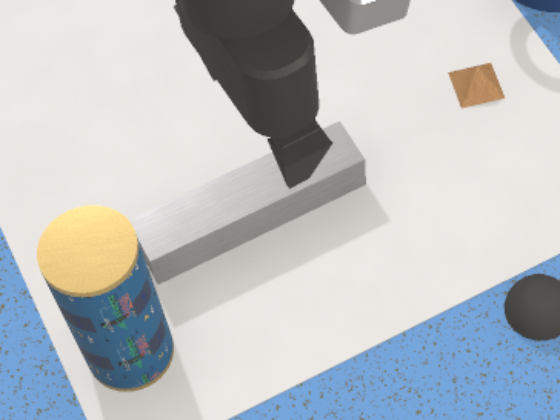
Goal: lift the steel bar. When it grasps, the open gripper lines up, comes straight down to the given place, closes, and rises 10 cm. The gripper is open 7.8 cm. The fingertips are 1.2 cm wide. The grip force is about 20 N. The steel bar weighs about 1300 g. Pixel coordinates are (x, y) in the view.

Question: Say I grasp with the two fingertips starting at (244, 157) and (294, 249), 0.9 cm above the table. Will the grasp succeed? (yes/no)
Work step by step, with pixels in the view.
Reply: Way in: clear.
The fingers overlap it by 2.2 cm from their tips.
Width at the pads: 3.4 cm
Once gripped, the pads press on it head-on.
Weight: about 1300 g
Center of mass: (250, 201), 1.2 cm horizontally from the middle of where it's gripped
The pads can hold that.
Answer: yes
